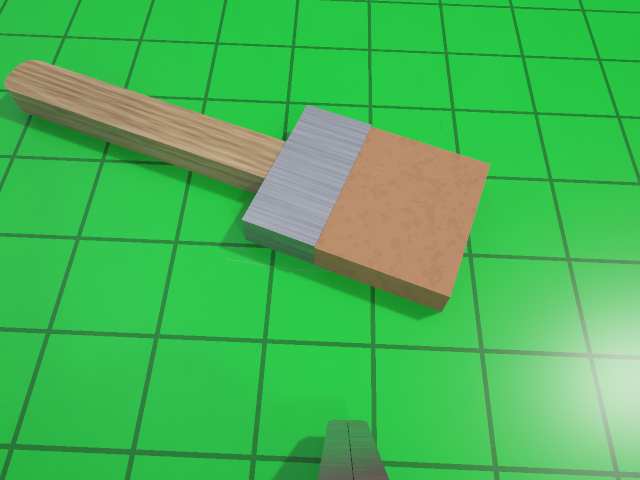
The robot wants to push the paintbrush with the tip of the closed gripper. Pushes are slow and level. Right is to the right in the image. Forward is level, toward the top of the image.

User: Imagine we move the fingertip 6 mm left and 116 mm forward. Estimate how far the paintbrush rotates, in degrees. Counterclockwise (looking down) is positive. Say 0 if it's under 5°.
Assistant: 27

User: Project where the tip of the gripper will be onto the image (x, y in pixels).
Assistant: (323, 113)

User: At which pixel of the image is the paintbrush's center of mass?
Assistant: (280, 170)

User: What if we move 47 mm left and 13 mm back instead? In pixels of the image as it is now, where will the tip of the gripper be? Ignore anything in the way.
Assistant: (169, 477)

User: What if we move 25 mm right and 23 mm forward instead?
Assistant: (426, 346)
